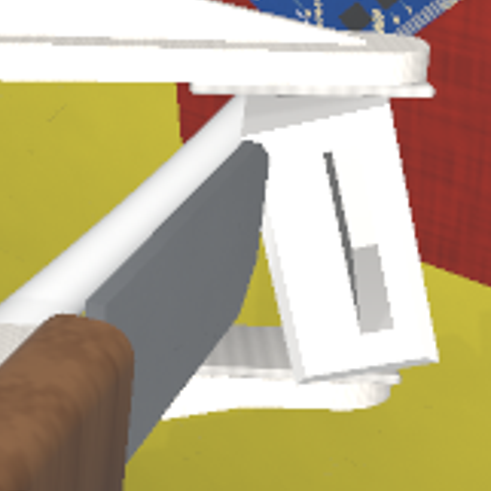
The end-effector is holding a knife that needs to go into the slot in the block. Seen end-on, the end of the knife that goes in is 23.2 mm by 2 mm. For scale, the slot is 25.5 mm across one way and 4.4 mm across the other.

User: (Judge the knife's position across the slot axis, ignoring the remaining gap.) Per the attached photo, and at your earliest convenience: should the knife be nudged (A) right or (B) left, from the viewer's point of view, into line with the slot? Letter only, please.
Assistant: A
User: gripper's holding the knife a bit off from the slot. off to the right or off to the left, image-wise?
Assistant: to the left
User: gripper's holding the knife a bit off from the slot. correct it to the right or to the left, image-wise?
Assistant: to the right
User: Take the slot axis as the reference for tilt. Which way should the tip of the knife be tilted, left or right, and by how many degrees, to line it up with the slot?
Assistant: Left, 14.6 degrees
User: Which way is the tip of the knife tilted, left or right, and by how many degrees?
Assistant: Right, 14.6 degrees
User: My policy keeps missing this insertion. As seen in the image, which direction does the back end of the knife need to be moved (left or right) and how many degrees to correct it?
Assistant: Right, 14.6 degrees
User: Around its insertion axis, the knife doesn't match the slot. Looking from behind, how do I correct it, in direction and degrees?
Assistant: Counter-clockwise by 18.9°
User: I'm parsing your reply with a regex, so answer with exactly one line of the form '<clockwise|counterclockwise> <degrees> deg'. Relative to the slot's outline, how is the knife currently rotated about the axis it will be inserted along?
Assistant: clockwise 18.9 deg
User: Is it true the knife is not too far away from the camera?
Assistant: Yes
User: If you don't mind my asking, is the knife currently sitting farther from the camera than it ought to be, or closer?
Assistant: closer
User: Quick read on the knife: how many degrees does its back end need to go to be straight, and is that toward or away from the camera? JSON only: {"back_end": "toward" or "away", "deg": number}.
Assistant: {"back_end": "toward", "deg": 2.0}
